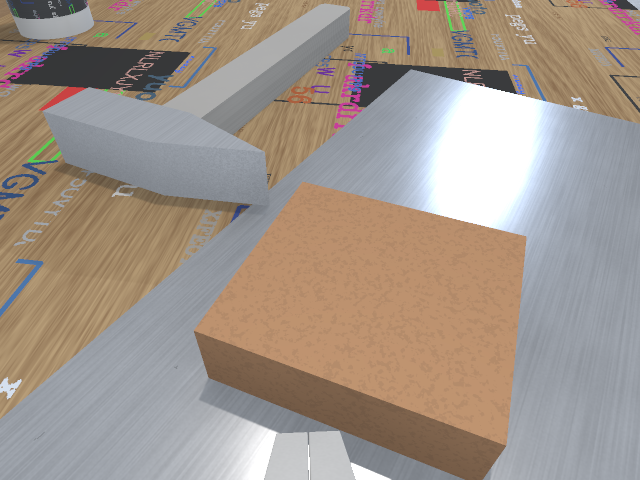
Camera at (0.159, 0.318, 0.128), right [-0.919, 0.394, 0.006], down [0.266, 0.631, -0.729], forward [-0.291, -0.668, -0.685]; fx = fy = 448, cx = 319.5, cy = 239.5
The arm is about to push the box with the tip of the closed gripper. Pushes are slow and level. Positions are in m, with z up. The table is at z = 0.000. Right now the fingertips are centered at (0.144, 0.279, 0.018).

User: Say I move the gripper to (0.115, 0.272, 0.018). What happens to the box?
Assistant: It slides, and turns counterclockwise by about 15° (seen from above).

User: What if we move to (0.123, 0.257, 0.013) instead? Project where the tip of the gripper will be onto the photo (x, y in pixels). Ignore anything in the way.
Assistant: (347, 361)
